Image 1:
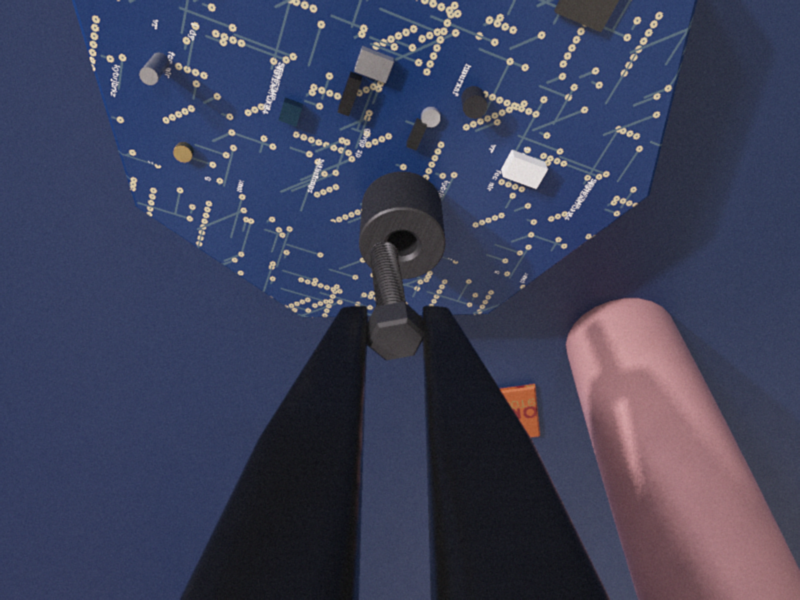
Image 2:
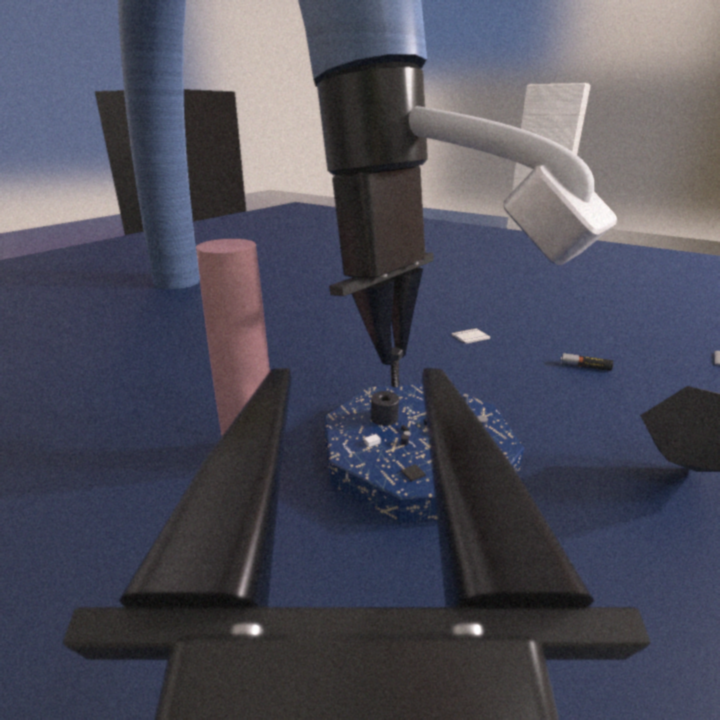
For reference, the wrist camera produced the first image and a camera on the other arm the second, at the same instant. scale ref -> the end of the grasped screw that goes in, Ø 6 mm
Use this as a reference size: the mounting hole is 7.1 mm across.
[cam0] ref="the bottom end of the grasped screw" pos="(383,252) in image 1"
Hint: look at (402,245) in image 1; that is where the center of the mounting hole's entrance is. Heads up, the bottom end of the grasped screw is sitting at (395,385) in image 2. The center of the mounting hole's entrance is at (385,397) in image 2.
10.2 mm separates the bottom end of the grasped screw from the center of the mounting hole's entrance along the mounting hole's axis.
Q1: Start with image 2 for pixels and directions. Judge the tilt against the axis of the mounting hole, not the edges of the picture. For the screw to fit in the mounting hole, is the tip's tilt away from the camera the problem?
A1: Yes

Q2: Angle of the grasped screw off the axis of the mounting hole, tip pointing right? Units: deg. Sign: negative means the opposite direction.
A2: 3.3

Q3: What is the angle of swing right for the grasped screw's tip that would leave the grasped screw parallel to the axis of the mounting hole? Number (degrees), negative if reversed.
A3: -3.3

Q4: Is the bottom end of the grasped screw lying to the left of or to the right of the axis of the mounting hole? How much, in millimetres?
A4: 6.6 mm right

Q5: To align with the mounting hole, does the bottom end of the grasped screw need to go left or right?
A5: Left
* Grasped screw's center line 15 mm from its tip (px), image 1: (389,296)
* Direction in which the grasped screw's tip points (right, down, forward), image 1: [-0.10, -0.63, 0.77]
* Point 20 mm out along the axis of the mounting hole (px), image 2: (386,372)
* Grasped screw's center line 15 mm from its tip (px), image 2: (394,367)
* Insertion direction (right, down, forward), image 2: [0.00, 0.89, 0.46]
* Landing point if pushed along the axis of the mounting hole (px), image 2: (394,398)
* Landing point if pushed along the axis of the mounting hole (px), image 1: (384,226)

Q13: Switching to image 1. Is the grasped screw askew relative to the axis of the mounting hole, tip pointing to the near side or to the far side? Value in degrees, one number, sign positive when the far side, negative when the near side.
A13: -0.2
